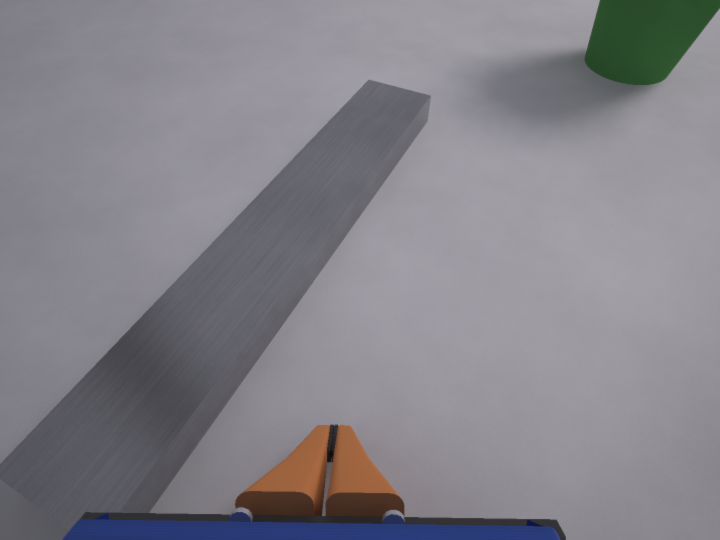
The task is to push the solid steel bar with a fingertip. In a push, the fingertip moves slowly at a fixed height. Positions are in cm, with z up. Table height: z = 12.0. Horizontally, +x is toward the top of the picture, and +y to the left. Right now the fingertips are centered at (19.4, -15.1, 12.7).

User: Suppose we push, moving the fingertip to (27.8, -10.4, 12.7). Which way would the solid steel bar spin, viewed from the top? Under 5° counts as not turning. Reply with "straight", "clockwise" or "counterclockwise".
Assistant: clockwise

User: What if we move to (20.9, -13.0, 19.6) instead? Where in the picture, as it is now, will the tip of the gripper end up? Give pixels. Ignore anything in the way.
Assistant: (234, 280)

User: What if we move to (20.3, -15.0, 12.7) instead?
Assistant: (331, 405)
